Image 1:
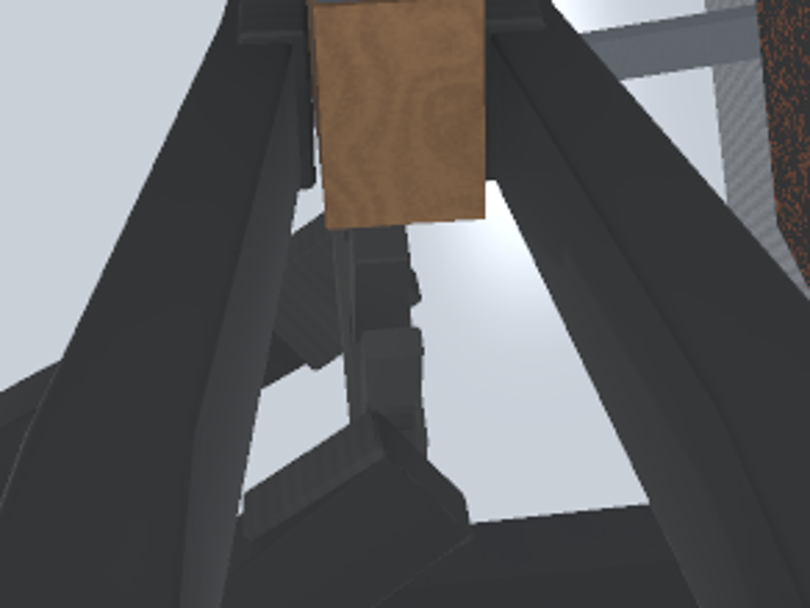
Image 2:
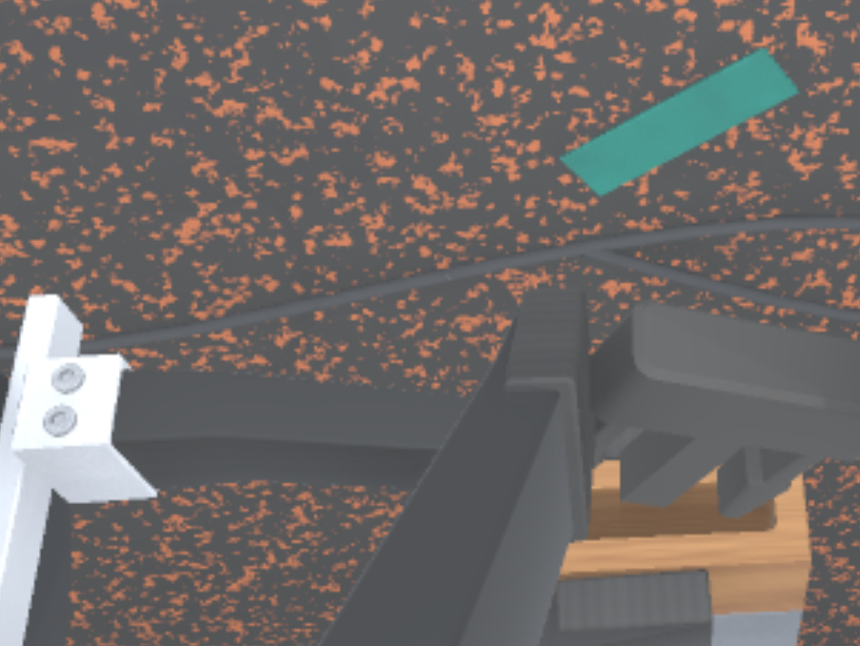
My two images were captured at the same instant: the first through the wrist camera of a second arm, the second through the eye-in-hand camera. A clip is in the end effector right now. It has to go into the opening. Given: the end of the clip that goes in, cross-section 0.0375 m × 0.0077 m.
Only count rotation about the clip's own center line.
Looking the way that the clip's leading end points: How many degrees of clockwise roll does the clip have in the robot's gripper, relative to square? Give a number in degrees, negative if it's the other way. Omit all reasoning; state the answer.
0

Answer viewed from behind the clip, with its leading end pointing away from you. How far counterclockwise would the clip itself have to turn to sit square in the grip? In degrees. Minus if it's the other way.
0

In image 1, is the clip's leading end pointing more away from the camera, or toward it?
Toward
